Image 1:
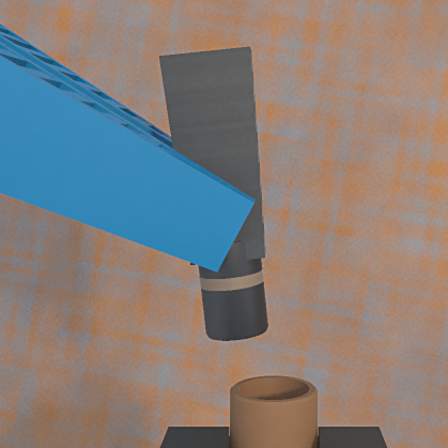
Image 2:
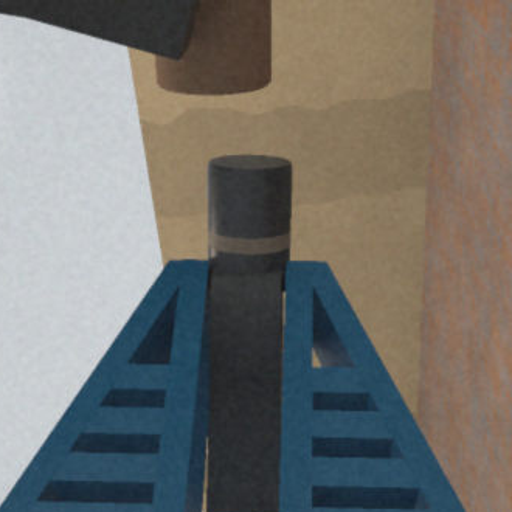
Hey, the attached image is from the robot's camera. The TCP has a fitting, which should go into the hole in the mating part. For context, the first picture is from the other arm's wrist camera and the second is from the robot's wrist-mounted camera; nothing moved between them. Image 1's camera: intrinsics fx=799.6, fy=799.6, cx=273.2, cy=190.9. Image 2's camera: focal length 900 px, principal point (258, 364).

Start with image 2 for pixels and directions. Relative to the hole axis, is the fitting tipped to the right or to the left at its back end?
left

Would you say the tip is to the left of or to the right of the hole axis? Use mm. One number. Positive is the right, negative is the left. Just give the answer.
4

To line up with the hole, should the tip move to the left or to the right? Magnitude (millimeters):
4 mm left

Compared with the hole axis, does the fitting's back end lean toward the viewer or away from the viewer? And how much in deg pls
5.8° toward

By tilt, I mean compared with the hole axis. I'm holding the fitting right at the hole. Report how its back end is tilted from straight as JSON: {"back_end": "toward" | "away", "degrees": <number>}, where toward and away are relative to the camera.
{"back_end": "toward", "degrees": 5.8}

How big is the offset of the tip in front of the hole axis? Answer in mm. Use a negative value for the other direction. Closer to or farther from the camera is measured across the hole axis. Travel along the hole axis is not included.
6

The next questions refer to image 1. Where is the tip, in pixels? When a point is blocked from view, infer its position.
(237, 332)

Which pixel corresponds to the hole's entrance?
(273, 388)

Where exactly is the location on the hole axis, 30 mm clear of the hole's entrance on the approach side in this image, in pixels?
(273, 197)

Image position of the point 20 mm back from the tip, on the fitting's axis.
(224, 210)

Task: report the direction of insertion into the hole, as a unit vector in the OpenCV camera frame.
[0.00, 1.00, 0.07]

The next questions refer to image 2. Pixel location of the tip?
(250, 161)

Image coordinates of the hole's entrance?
(214, 83)

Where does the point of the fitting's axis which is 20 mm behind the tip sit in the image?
(248, 320)

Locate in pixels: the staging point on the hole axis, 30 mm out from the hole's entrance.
(221, 310)

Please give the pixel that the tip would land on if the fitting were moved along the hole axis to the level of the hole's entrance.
(249, 94)

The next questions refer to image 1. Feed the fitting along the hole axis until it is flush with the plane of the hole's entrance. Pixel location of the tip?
(237, 379)
